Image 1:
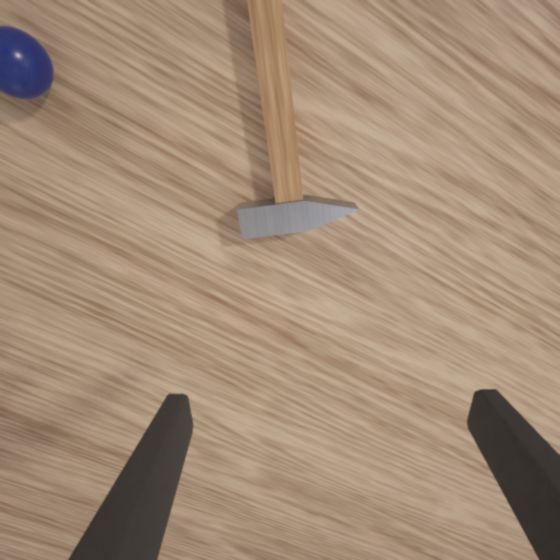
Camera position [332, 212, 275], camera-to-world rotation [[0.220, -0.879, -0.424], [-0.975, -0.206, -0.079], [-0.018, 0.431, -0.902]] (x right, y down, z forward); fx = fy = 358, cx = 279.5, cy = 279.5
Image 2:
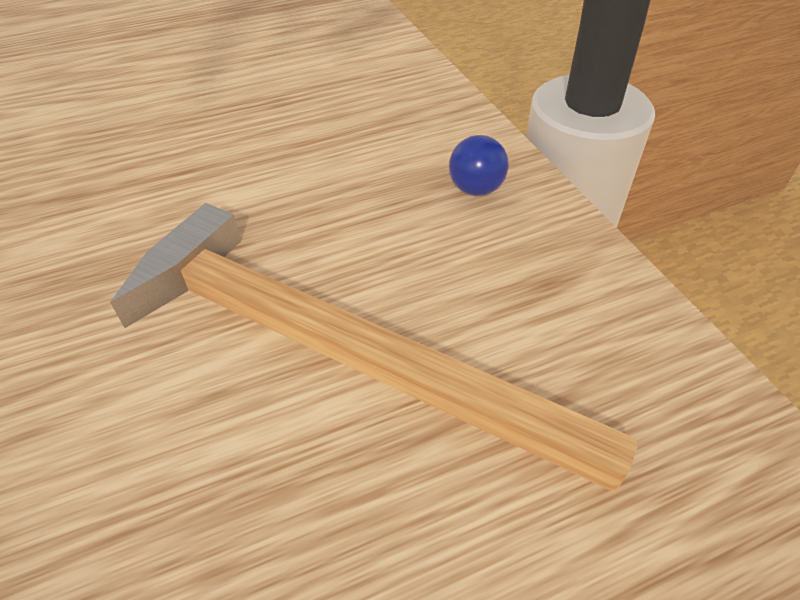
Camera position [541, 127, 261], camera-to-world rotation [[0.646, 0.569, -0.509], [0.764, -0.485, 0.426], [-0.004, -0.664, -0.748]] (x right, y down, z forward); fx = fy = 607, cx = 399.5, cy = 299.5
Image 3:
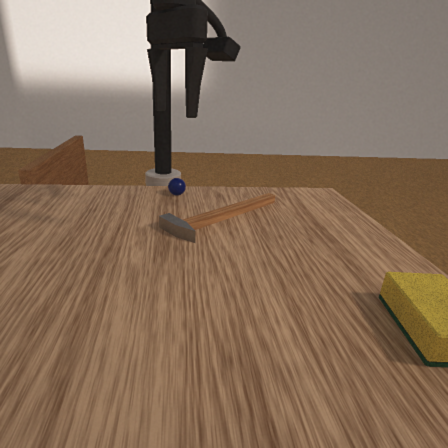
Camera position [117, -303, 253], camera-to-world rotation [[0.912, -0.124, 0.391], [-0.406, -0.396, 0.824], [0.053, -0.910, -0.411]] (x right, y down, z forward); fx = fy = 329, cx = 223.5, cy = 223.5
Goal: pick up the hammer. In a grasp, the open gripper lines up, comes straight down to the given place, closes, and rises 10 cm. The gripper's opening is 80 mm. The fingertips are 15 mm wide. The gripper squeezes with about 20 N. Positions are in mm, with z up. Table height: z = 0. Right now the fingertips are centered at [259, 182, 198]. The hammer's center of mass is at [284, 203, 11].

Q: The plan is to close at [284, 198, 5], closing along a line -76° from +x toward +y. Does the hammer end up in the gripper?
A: Yes.

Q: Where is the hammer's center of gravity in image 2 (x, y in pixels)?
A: [213, 270]
